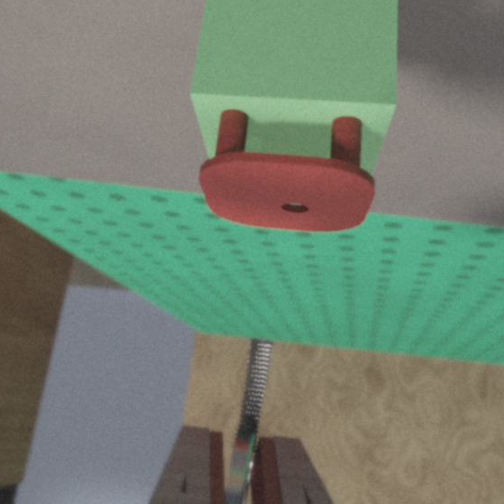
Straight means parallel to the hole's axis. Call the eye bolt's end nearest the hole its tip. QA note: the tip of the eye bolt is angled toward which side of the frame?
Right
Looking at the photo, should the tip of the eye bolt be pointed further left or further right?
It should be pointed further left.
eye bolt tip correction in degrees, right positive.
-4
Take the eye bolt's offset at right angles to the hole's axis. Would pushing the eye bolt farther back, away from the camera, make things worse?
No
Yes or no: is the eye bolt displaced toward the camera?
Yes
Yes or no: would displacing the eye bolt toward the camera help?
No
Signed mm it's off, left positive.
3.5 mm
